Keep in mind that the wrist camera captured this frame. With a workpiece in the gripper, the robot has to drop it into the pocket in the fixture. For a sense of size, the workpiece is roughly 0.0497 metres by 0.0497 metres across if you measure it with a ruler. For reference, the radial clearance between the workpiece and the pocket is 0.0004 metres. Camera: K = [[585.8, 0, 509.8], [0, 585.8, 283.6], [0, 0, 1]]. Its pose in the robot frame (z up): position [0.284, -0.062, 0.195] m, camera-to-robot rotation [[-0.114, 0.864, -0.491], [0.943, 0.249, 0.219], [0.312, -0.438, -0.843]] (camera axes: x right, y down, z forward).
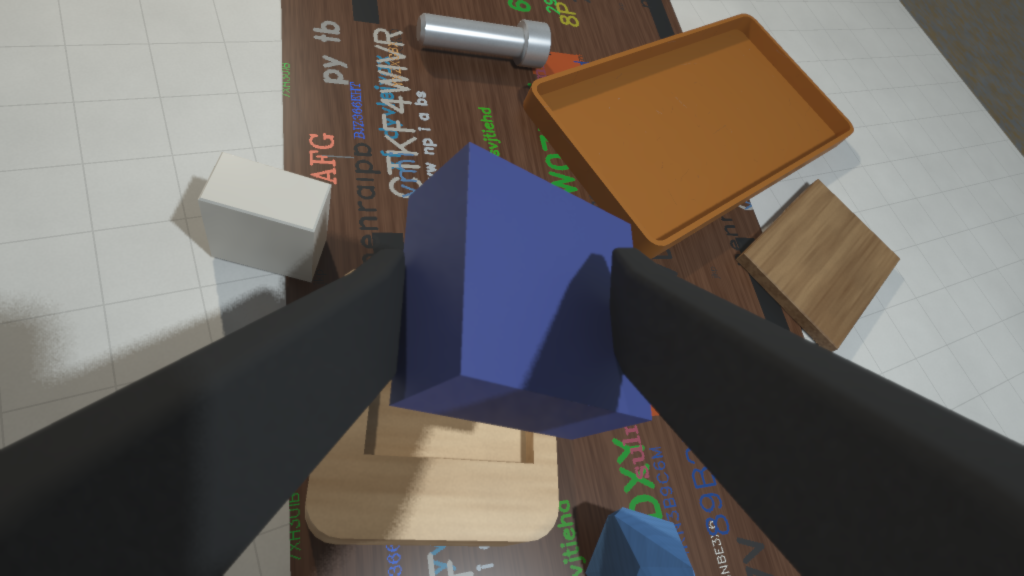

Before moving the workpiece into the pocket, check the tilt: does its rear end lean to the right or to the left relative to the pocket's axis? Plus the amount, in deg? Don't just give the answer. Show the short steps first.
Lower end at [491, 320]
20 mm back along its center line: [547, 291]
If it were straight, that would be at [518, 283]
The difference has a component of 31.7 px to the right
At about 4.47 px/mm, that's 31.7 / 4.47 = 7.1 mm
Its rear end leans asin(7.1 / 20) = 21° that way, so its lower end points to the left
So: 21 degrees right
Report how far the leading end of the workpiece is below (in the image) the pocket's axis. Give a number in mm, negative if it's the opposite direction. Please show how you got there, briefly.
Lower end at [491, 320], pocket at [455, 375]
Gap along the axis ≈ 47.9 mm
Pushed straight in, it lands at [447, 380]
Its miss has a component of 5.7 px toward the bottom of the picture
Scale that way ≈ 3.11 px/mm
Offset = 5.7 / 3.11 = 1.8 mm
So: +1.8
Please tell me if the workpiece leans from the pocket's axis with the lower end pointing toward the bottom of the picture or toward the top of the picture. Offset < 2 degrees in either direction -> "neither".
neither
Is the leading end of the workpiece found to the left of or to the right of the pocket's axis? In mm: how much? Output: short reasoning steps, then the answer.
Lower end at [491, 320], pocket at [455, 375]
Gap along the axis ≈ 47.9 mm
Pushed straight in, it lands at [447, 380]
Its miss has a component of 8.0 px to the left
Scale that way ≈ 3.18 px/mm
Offset = 8.0 / 3.18 = 2.5 mm
So: 2.5 mm left
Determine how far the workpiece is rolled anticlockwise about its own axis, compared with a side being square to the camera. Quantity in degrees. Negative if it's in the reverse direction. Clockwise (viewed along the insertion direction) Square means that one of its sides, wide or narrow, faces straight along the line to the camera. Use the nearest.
-36
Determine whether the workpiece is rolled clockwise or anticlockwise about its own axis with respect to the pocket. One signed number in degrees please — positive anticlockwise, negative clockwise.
0
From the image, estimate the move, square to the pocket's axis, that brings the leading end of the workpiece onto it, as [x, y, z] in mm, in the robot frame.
[-2.1, 2.3, 0.0]
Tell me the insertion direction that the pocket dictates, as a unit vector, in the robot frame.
[0.00, 0.00, -1.00]
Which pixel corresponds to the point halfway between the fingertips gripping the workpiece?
[508, 297]
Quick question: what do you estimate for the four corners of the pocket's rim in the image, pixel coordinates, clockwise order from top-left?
[380, 291], [530, 311], [534, 463], [363, 454]
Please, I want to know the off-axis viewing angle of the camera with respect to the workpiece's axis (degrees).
43
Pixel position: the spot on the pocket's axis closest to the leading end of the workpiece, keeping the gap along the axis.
[501, 314]
